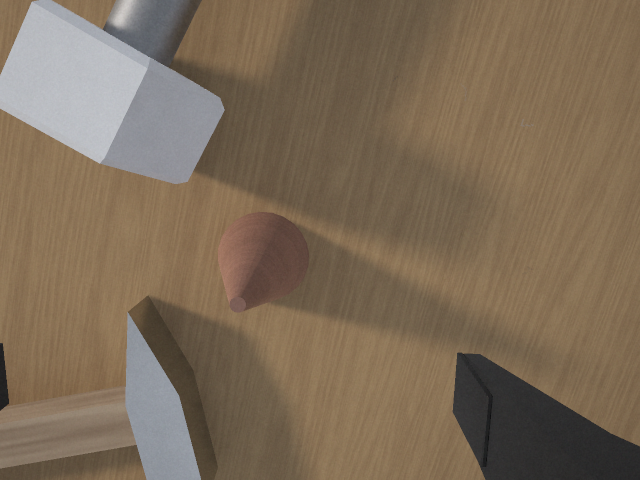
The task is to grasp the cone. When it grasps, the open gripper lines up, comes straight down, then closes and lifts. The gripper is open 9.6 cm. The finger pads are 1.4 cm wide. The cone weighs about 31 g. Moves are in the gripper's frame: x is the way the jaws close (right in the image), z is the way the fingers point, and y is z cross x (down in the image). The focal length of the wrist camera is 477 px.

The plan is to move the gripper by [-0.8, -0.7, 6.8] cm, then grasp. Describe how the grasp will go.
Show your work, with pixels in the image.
Open fingertips: [107, 265] and [381, 270]
Their height above the table: 4.8 cm
Way in: clear.
The fingers overlap it by 2.0 cm from their tips.
Width at the pads: 1.4 cm
Once gripped, the pads press on it about 15° from head-on.
Weight: about 31 g
Center of mass: [257, 267], 0.3 cm horizontally from the middle of where it's gripped
The pads can hold that.
Answer: It's held firmly, and lifts cleanly.

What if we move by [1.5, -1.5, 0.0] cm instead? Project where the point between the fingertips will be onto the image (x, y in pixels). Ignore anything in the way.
[301, 314]

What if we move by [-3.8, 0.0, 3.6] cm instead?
[121, 317]

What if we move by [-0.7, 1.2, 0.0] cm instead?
[197, 429]

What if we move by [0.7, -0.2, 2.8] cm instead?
[277, 322]

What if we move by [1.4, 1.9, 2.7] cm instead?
[301, 396]

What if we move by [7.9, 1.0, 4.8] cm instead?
[506, 339]

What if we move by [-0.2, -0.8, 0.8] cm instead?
[228, 329]

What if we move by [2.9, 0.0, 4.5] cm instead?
[353, 311]
